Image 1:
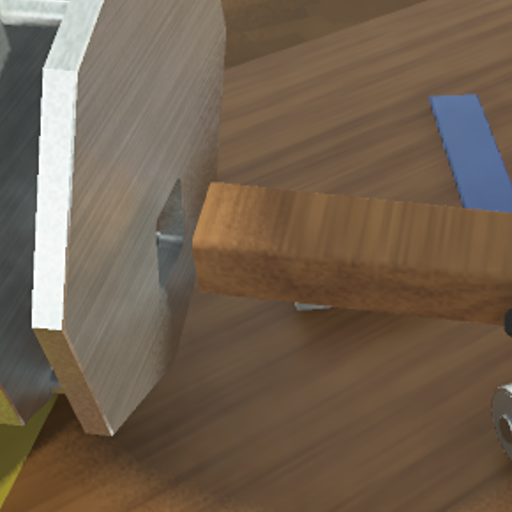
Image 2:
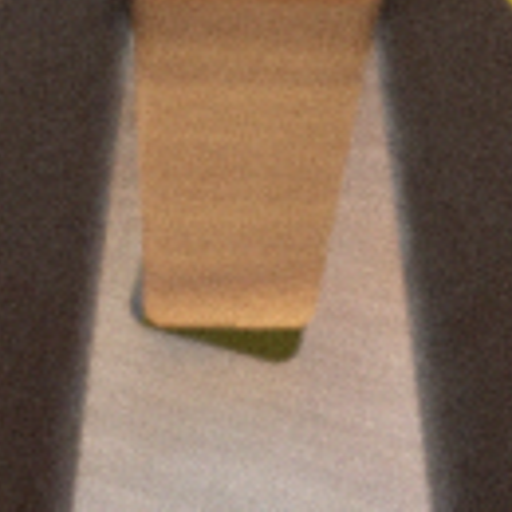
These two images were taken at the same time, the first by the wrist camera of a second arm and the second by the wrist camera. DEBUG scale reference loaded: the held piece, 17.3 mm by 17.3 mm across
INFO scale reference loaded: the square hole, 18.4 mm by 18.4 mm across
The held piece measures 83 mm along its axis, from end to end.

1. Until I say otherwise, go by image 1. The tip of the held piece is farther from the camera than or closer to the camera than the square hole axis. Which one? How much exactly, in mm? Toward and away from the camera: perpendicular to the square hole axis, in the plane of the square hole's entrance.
0.0 mm
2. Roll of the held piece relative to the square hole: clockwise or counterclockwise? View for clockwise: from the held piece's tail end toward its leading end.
counterclockwise
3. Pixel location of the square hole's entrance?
(170, 234)
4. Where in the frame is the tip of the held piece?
(206, 237)
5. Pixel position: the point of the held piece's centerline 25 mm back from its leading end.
(325, 249)
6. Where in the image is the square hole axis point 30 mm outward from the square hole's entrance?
(313, 249)
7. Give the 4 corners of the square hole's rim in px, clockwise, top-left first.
(180, 173), (184, 244), (160, 297), (155, 223)
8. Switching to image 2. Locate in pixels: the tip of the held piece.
(230, 238)
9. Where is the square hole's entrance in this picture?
(231, 257)
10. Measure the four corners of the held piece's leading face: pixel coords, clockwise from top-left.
(148, 153), (313, 155), (316, 326), (143, 325)
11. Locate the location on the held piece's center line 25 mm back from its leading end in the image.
(236, 157)
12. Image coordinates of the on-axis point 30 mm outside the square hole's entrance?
(236, 164)
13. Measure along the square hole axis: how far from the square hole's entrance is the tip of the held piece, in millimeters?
7.5 mm
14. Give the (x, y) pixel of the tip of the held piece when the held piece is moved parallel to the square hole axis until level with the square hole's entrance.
(229, 259)
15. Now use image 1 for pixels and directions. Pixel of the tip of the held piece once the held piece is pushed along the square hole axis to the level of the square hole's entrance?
(170, 233)
